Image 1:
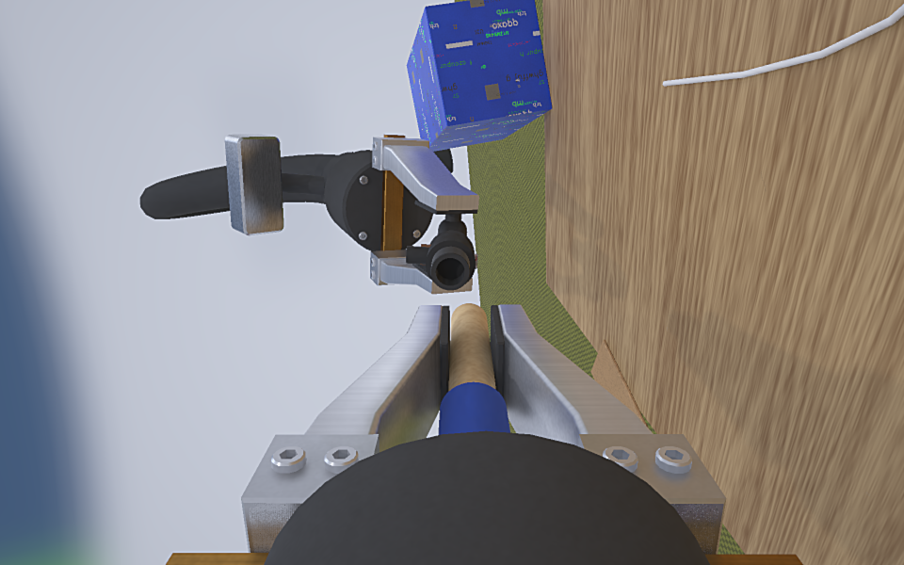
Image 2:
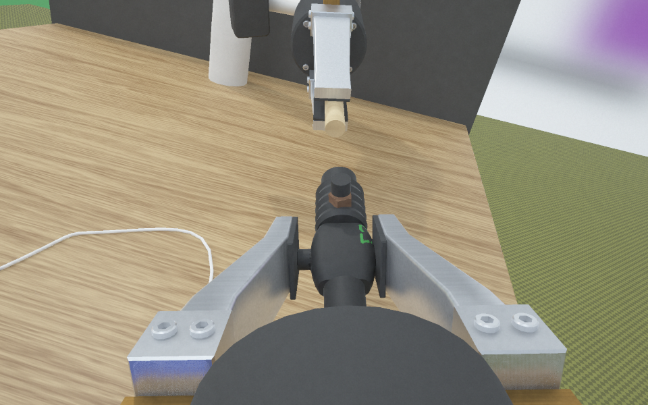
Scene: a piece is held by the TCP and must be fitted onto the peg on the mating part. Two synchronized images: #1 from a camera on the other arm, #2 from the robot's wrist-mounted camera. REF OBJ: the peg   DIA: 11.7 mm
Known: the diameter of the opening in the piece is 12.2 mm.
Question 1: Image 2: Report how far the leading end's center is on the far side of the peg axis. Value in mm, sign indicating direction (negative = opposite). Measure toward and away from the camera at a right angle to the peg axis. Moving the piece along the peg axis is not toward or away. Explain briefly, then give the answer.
Image 2: leading end at (338, 180), peg at (335, 128)
Image 1: leading end at (450, 272), peg at (469, 320)
Let g be the gap along the axis, d the offset away from image 2's camera, and s the offset to the right in image 2
s ≈ 0.4 mm
In image 2 it looks 23.7 mm out along the axis: 0.54 g + 0.84 d = 23.7
In image 1 it looks -6.9 mm across the axis (right is positive): 0.99 d - 0.16 s = -6.9
Solving: g = 54.6 mm, d = -6.9 mm
Final answer: -6.9
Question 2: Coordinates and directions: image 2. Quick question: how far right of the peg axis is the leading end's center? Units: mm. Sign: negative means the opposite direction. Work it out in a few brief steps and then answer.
Leading end at (338, 180), peg at (335, 128)
Gap along the axis ≈ 54.5 mm
Pushed straight on, it lands at (335, 118)
Its miss has a component of 0.8 px right
Scale that way ≈ 1.75 px/mm
Offset = 0.8 / 1.75 = 0.5 mm
Final answer: 0.5
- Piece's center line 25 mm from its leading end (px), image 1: (451, 256)
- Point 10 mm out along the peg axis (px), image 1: (468, 309)
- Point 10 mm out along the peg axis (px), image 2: (335, 138)
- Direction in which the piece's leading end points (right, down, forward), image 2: [-0.01, -0.68, 0.73]
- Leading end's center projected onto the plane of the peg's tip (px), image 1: (447, 319)
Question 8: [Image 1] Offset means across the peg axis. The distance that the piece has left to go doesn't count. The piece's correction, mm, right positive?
6.9 mm
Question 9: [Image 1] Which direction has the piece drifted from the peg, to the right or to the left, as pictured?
It has drifted to the left.
